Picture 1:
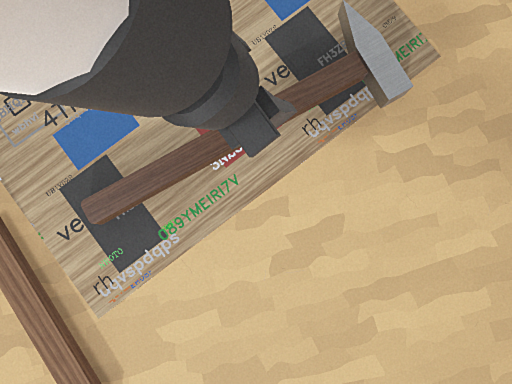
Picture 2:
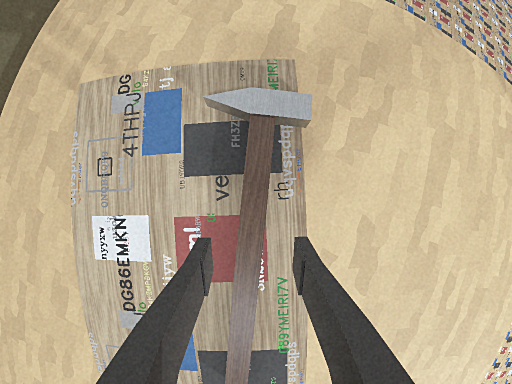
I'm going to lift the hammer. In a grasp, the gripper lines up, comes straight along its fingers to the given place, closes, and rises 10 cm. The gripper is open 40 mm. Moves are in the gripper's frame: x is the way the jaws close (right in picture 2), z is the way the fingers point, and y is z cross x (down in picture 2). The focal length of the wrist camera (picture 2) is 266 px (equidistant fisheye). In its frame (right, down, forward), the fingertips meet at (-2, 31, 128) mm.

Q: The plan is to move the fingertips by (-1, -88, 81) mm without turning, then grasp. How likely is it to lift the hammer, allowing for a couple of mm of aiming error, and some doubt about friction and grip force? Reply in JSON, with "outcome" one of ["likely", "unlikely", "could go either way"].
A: {"outcome": "unlikely"}

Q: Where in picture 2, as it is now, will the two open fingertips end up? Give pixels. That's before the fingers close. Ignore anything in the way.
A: (221, 82) and (278, 82)

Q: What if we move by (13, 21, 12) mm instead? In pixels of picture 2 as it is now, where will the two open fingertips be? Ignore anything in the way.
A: (240, 275) and (310, 273)

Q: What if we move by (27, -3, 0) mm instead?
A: (266, 248) and (344, 245)

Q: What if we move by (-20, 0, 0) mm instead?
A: (173, 253) and (252, 254)

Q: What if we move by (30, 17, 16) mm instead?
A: (270, 265) and (337, 262)
